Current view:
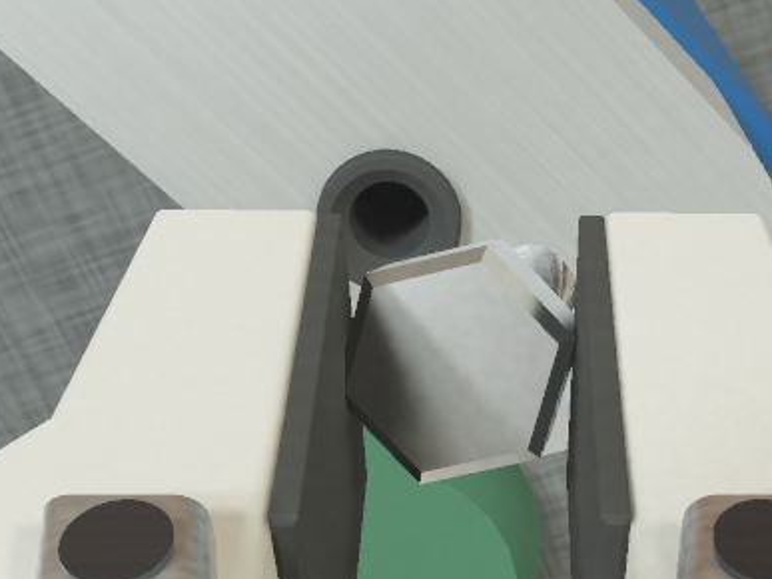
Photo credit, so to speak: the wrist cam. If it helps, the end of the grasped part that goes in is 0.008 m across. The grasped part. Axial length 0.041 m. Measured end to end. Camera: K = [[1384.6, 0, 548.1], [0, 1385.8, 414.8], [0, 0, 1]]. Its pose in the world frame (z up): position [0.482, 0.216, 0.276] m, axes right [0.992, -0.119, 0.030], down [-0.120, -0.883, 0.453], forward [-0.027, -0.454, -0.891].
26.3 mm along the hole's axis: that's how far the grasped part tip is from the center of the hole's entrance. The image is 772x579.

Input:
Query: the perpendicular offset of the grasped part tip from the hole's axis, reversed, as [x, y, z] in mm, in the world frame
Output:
[-14.5, -1.5, 0.0]
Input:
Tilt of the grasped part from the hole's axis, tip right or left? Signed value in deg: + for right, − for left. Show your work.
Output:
Tip at [531, 290]
30 mm back along its center line: [479, 340]
If it were straight, that would be at [539, 460]
The difference has a component of 71.9 px left
At about 15.36 px/mm, that's 71.9 / 15.36 = 4.7 mm
Its tail end leans asin(4.7 / 30) = 9° that way, so its tip points right
Final answer: 9
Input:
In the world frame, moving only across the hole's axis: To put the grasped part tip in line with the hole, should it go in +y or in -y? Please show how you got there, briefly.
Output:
Move right ≈ -13.8 mm, along [0.97, -0.23, 0.00]
Move away from the camera ≈ 4.9 mm, along [-0.23, -0.97, 0.00]
y: -13.8 × -0.23 + 4.9 × -0.97 = -1.6 mm
Final answer: -y
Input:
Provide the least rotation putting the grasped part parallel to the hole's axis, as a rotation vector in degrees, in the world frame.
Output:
[16, 5, 0]
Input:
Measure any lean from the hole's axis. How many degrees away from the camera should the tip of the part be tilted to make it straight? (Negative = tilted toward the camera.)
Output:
-15°
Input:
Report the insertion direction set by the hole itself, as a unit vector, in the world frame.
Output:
[0.00, 0.00, -1.00]
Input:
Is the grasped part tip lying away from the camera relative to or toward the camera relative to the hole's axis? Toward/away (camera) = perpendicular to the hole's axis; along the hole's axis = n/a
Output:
Toward
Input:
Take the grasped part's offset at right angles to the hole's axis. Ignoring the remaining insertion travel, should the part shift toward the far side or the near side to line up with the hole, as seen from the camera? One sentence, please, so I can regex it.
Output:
It should shift toward the far side.
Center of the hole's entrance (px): [388, 226]
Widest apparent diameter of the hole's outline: 82 px
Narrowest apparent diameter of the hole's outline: 76 px
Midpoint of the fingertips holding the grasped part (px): [464, 354]
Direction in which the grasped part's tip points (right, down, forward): [0.10, -0.20, 0.98]
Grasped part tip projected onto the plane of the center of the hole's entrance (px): [526, 194]
